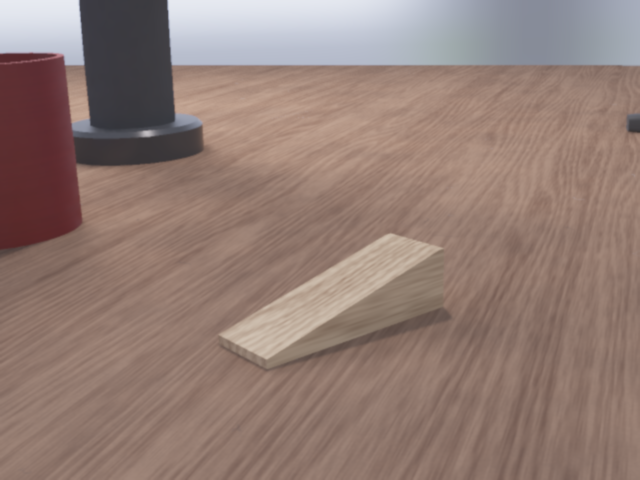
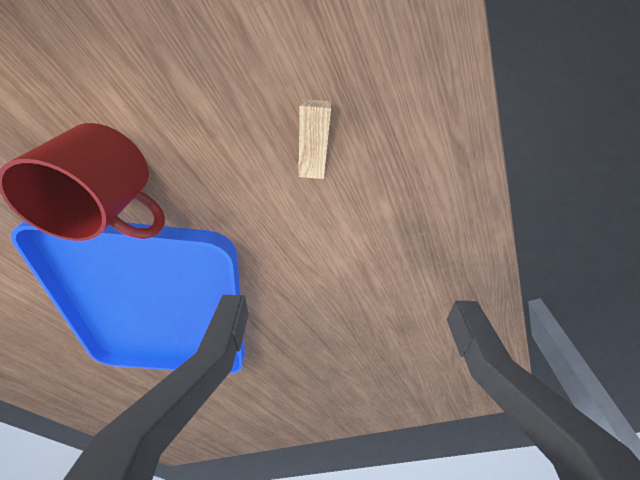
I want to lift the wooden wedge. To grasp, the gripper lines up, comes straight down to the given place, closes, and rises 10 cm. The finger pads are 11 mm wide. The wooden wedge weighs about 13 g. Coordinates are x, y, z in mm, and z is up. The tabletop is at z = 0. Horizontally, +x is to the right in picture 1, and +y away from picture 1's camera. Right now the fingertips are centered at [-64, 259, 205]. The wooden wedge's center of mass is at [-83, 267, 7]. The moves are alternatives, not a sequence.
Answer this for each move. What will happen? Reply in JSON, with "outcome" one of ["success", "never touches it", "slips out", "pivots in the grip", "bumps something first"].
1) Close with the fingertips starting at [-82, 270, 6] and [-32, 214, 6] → {"outcome": "bumps something first"}
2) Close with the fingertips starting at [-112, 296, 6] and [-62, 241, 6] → {"outcome": "success"}
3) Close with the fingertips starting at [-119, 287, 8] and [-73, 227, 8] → {"outcome": "success"}
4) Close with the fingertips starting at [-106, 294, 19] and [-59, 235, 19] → {"outcome": "never touches it"}
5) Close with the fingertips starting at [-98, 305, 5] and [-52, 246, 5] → {"outcome": "success"}
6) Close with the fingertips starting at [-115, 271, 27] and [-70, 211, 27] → {"outcome": "never touches it"}
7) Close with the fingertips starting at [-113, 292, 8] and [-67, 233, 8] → {"outcome": "success"}
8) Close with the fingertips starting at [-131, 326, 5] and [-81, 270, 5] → {"outcome": "bumps something first"}
